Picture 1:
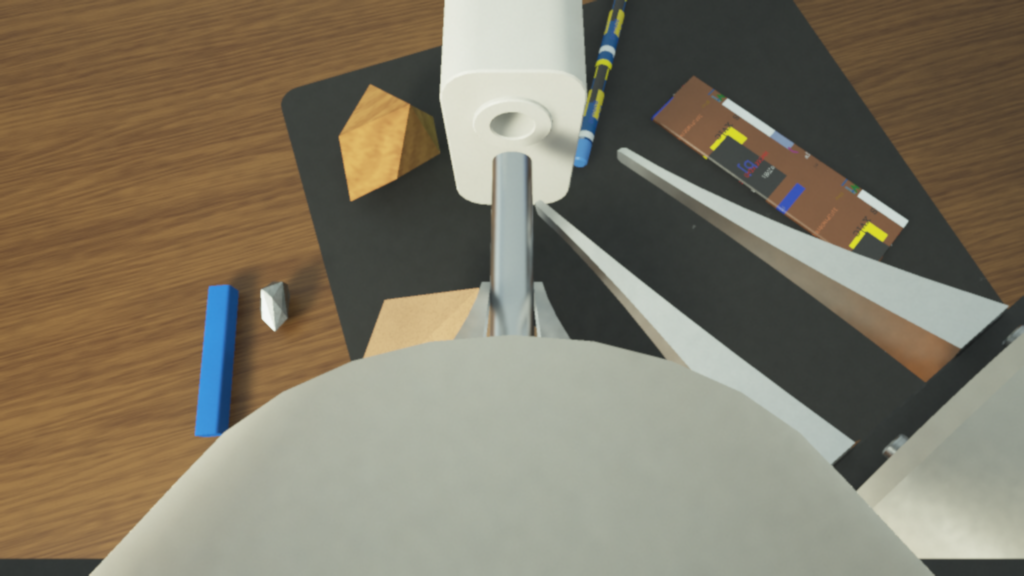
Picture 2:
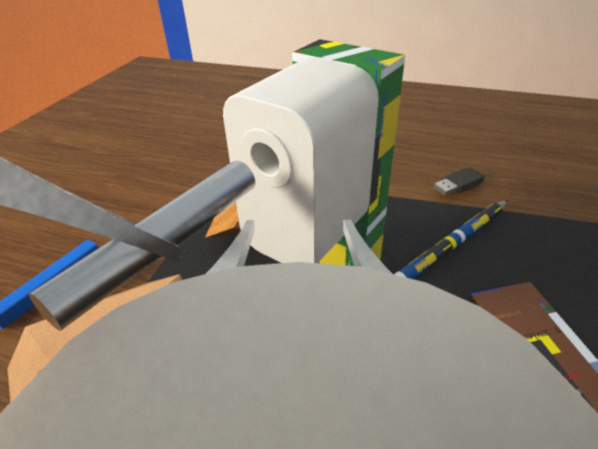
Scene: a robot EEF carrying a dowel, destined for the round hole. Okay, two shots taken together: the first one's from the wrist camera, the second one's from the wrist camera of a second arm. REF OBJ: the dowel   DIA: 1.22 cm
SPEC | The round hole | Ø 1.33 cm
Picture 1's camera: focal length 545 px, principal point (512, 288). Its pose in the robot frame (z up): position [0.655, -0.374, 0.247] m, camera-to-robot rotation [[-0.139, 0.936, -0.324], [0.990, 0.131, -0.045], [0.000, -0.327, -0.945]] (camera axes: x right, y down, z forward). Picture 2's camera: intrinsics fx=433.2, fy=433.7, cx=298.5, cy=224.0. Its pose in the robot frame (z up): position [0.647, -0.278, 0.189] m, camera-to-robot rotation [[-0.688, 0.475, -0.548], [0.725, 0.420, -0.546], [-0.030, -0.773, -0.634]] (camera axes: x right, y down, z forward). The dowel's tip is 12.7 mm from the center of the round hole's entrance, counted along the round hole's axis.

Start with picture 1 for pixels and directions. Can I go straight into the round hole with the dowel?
Yes. It's lined up and straight, so push it straight in.
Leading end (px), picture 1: (512, 162)
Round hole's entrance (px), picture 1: (512, 126)
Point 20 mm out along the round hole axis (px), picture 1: (512, 183)
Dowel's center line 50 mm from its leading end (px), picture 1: (511, 322)
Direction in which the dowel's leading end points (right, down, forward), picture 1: [0.00, -0.94, 0.33]
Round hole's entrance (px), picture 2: (264, 159)
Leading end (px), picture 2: (242, 175)
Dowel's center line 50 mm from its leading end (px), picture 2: (128, 254)
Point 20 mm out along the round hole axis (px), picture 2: (228, 184)
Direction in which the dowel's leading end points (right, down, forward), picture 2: [0.58, -0.53, 0.62]
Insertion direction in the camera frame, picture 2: [0.58, -0.53, 0.62]
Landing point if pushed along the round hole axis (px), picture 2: (264, 160)
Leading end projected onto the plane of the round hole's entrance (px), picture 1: (512, 127)
